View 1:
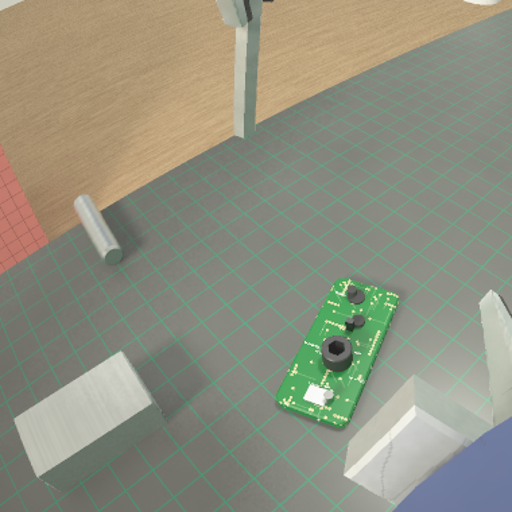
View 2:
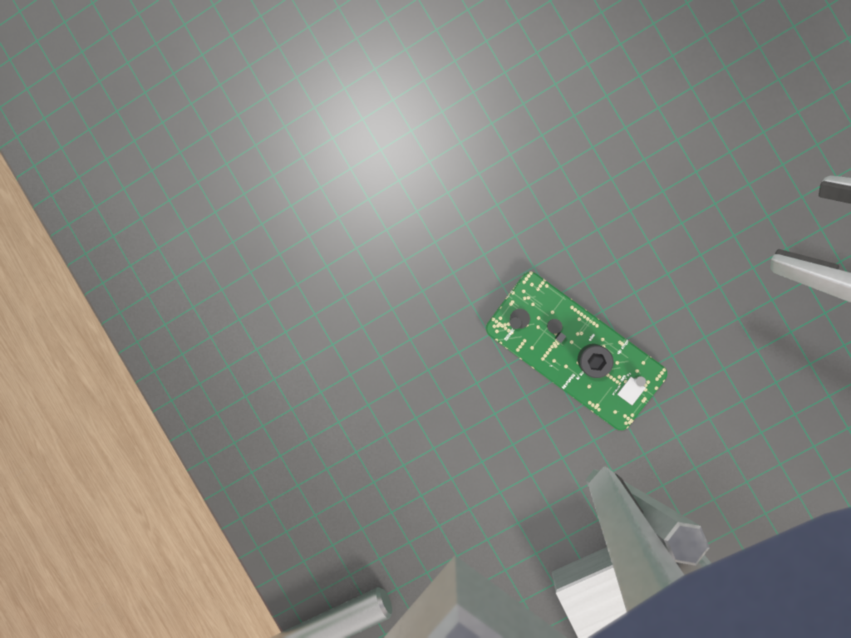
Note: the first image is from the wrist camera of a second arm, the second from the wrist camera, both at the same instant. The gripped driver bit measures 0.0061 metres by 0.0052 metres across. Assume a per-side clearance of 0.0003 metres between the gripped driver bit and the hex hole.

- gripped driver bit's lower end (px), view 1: (244, 132)
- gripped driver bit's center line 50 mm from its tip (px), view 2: (663, 527)

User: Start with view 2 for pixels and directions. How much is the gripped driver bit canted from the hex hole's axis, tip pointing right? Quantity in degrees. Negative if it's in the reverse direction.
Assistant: -2.0

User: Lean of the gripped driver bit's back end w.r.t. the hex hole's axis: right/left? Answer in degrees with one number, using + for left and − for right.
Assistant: -2.0
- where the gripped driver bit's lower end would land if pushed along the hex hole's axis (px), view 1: (283, 329)
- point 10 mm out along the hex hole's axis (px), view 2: (601, 365)
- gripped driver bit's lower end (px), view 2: (598, 482)
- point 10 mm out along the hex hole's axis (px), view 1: (335, 332)
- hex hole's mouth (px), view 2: (597, 361)
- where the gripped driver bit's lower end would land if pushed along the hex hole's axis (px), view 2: (559, 411)
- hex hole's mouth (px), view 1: (336, 347)

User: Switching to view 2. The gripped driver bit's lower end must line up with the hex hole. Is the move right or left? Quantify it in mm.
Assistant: right, 12.8 mm

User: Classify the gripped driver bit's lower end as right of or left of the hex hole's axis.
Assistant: left
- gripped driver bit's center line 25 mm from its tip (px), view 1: (247, 41)

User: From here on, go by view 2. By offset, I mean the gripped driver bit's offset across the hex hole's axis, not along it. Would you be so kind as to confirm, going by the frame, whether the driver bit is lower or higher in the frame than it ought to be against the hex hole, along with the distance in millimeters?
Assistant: Lower, 17.3 mm

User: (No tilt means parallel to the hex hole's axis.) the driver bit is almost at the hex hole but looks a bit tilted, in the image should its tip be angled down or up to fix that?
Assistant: its tip should be angled up.

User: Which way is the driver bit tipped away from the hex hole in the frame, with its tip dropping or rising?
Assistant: dropping
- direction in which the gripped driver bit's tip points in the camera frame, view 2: [0.06, 0.10, 0.99]

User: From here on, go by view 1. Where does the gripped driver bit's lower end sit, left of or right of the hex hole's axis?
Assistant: left

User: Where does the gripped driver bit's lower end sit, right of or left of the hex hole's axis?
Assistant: left
